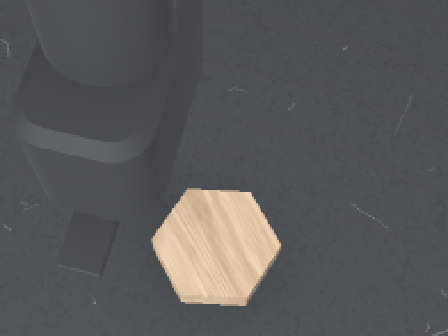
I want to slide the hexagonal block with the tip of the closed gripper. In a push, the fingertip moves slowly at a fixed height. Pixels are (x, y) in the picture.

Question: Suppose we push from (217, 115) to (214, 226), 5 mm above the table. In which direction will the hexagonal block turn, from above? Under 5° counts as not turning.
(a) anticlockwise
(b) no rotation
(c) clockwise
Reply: b
